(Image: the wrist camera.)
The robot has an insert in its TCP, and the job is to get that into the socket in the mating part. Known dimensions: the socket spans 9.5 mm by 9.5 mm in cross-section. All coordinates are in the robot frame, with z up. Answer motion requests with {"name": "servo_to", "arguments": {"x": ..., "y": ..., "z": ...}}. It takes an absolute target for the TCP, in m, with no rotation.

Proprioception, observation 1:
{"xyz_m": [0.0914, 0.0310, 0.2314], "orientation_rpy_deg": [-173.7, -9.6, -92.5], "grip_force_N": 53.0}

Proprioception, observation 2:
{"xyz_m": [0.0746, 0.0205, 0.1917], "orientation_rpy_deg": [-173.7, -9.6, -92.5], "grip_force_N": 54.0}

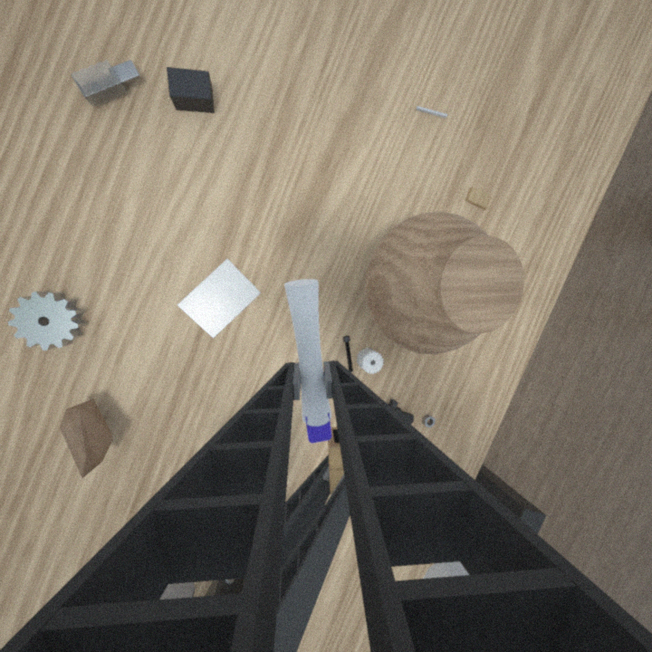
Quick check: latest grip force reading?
54.0 N
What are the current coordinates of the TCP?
[0.0746, 0.0205, 0.1917]
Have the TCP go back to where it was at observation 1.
{"name": "servo_to", "arguments": {"x": 0.0914, "y": 0.0310, "z": 0.2314}}
